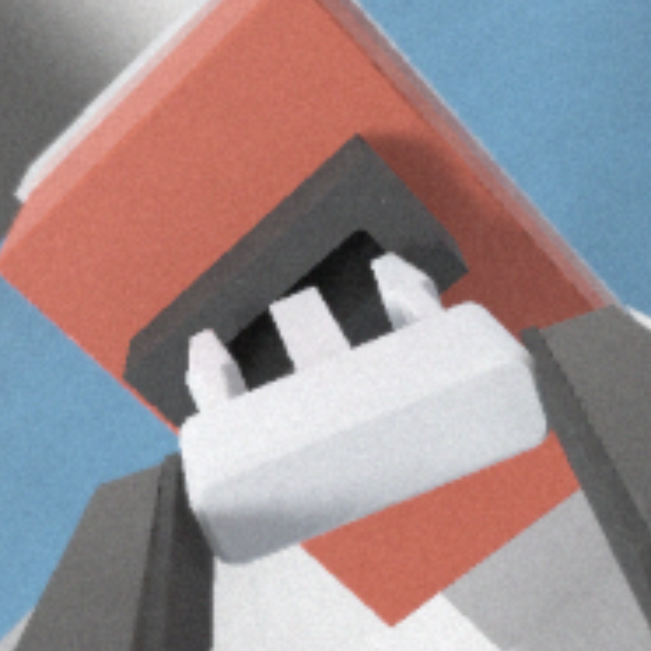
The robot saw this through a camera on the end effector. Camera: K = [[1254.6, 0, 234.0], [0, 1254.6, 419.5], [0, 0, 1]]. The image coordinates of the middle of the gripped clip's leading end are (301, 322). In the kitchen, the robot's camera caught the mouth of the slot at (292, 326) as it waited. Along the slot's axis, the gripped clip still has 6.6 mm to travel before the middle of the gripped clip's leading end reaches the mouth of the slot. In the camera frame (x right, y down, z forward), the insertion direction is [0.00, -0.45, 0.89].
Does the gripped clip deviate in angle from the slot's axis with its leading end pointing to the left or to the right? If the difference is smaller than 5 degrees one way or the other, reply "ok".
left
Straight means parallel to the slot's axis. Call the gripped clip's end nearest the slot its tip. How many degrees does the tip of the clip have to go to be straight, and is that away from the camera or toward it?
4°, toward the camera
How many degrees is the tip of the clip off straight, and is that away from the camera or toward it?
4°, away from the camera
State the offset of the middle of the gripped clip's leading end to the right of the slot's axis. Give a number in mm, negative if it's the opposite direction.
1
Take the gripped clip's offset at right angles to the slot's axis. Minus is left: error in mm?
1 mm
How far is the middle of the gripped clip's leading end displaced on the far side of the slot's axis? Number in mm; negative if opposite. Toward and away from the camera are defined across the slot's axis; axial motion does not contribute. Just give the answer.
-3
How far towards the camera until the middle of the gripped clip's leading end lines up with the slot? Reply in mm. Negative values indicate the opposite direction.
-3
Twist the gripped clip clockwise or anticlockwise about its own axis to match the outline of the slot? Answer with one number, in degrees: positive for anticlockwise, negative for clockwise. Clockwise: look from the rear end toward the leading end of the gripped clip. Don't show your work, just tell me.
22
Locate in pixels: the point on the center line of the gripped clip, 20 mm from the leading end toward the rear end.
(328, 373)
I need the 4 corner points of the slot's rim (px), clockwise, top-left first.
(185, 379), (361, 224), (404, 269), (228, 420)
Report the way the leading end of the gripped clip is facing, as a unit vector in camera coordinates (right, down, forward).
[-0.10, -0.37, 0.92]
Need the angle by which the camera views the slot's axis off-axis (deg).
23 degrees
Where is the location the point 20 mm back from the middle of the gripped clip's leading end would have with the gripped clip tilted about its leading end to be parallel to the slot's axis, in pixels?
(310, 388)
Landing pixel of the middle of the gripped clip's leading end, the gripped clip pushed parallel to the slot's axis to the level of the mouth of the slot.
(299, 303)
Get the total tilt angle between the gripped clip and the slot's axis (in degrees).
8 degrees
